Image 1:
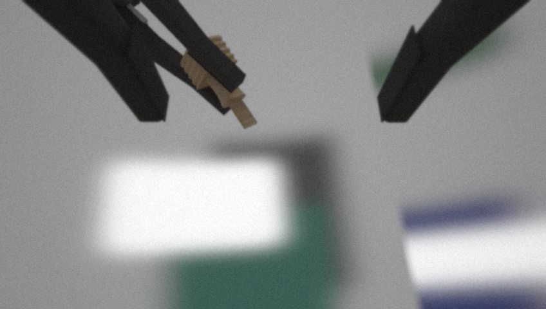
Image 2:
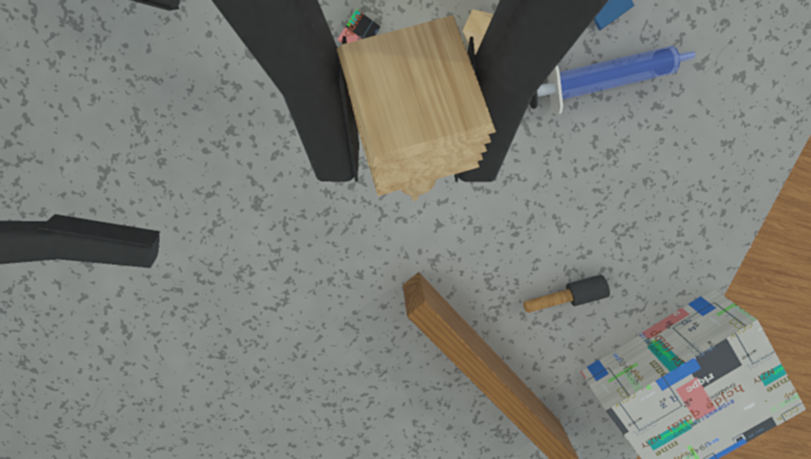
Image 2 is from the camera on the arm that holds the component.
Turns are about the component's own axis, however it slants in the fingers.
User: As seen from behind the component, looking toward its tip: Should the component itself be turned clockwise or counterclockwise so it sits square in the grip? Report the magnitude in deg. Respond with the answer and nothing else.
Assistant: Clockwise, 17°
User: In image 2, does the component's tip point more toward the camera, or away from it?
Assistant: Away
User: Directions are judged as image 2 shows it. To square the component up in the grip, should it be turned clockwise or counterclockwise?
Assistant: Clockwise
